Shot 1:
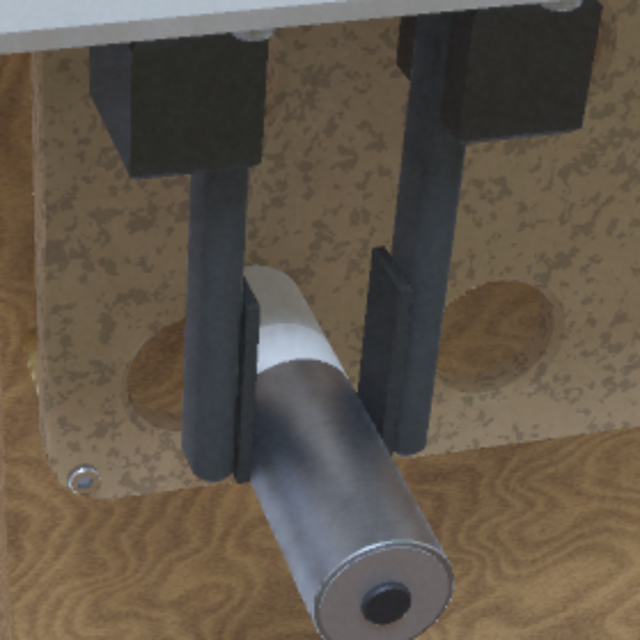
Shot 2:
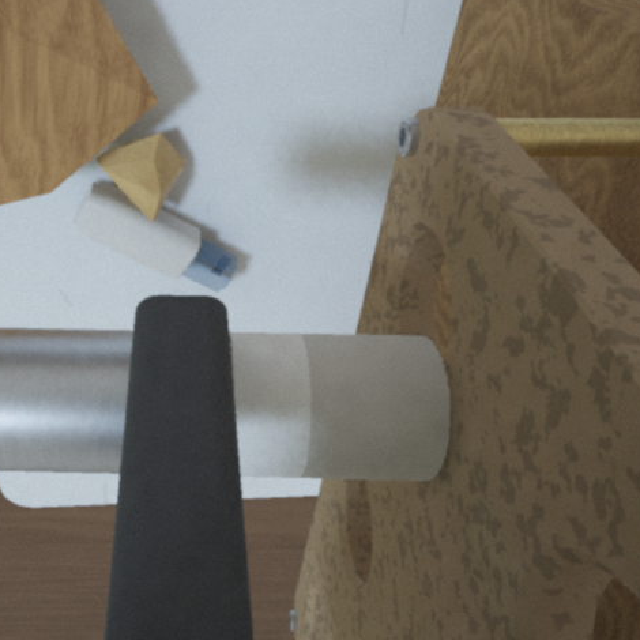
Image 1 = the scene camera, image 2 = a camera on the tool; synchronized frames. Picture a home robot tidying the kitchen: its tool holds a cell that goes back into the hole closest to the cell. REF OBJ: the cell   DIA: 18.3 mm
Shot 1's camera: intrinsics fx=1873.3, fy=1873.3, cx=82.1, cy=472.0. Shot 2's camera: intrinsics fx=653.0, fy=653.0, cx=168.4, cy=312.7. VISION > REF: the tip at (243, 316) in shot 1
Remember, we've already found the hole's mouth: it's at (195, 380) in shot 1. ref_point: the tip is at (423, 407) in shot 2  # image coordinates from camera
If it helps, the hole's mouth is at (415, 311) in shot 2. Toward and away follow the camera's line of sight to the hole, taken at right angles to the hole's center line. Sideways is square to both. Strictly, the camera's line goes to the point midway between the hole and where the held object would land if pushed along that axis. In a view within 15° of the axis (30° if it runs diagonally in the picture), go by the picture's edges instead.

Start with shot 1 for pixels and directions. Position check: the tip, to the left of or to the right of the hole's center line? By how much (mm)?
10.8 mm right
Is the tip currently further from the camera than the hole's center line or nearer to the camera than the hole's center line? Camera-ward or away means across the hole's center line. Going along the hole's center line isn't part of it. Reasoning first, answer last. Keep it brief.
Shot 1: tip at (243, 316), hole at (195, 380)
Shot 2: tip at (423, 407), hole at (415, 311)
Let g be the gap along the axis, d the offset away from shot 1's camera, and s the offset to the right in shot 1
s ≈ 10.8 mm
In shot 1 it looks -5.6 mm out along the axis: 0.61 g + 0.79 d - 0.02 s = -5.6
In shot 2 it looks -1.1 mm out along the axis: 0.94 g + 0.33 d + 0.09 s = -1.1
Solving: g = 0.3 mm, d = -7.0 mm
Answer: Nearer
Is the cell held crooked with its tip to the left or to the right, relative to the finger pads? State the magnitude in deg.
1° right
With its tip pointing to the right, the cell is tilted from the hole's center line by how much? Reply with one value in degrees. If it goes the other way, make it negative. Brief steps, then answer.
Tip at (243, 316)
50 mm back along its center line: (346, 524)
If it were straight, that would be at (351, 520)
The difference has a component of 5.3 px to the left
At about 7.8 px/mm, that's 5.3 / 7.8 = 0.7 mm
Its rear end leans asin(0.7 / 50) = 1° that way, so its tip points to the right
Answer: 1
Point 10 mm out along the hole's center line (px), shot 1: (212, 417)
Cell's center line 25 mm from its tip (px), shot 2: (227, 403)
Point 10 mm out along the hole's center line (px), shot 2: (340, 311)
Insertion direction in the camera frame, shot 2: [1.00, 0.01, -0.02]
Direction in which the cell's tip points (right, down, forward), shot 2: [1.00, 0.02, -0.02]
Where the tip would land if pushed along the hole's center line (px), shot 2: (425, 407)
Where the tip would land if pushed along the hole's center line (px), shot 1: (243, 315)
